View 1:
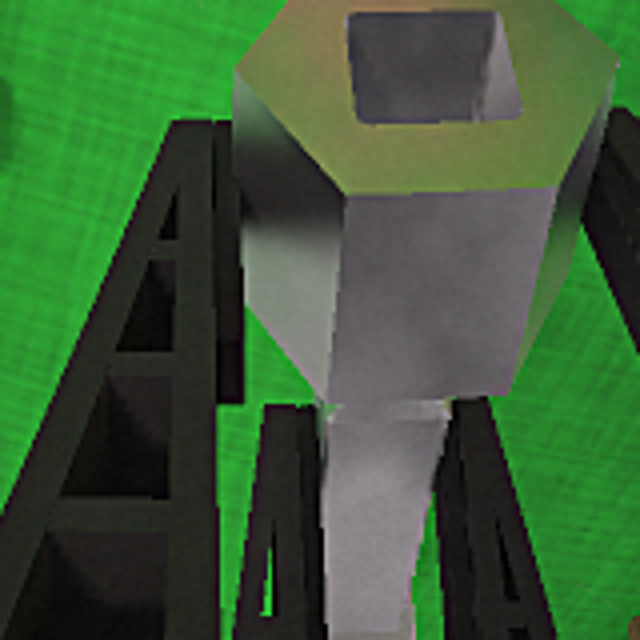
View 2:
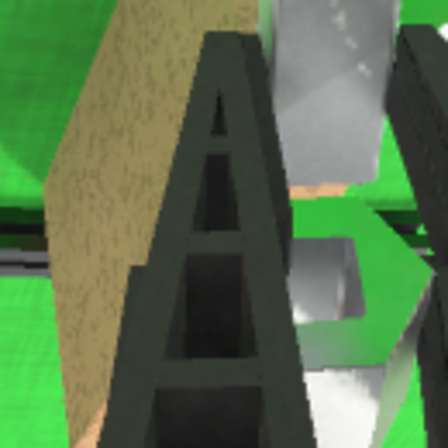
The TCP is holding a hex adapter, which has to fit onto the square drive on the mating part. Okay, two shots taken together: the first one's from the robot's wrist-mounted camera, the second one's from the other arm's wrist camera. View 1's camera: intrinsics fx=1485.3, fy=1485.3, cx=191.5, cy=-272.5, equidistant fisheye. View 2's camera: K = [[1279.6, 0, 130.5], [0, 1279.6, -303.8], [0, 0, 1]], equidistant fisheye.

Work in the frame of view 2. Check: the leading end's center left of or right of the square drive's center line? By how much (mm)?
right, 0.9 mm
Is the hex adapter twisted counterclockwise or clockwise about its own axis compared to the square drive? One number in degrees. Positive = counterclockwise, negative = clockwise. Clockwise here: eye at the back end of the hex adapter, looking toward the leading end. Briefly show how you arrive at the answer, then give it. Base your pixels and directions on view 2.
Across its leading end, its midline runs from (181, 282) to (428, 271)
Matched to the square drive, that would run from (181, 282) to (428, 271)
So it's rolled about 0°
Final answer: 0
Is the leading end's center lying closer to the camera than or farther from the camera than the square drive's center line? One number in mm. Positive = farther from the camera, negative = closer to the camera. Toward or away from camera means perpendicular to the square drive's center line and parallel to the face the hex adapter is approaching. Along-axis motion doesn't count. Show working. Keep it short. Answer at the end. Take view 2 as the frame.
View 2: leading end at (306, 278), square drive at (311, 156)
View 1: leading end at (401, 281), square drive at (385, 360)
Let g be the gap along the axis, d the offset away from view 2's camera, and s the offset to the right in view 2
s ≈ 0.9 mm
In view 2 it looks 14.9 mm out along the axis: 0.7 g - 0.71 d = 14.9
In view 1 it looks 7.5 mm out along the axis: 0.59 g + 0.75 d - 0.31 s = 7.5
Solving: g = 17.7 mm, d = -3.5 mm
Final answer: -3.5
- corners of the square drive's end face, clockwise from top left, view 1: (331, 321), (430, 318), (441, 398), (337, 403)
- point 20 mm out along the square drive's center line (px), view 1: (403, 236)
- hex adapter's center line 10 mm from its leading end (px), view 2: (300, 327)
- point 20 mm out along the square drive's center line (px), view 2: (299, 268)
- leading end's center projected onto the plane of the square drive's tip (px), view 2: (317, 179)
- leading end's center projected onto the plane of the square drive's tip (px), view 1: (385, 388)
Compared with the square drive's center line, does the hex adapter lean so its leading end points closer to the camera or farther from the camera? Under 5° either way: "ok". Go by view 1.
ok
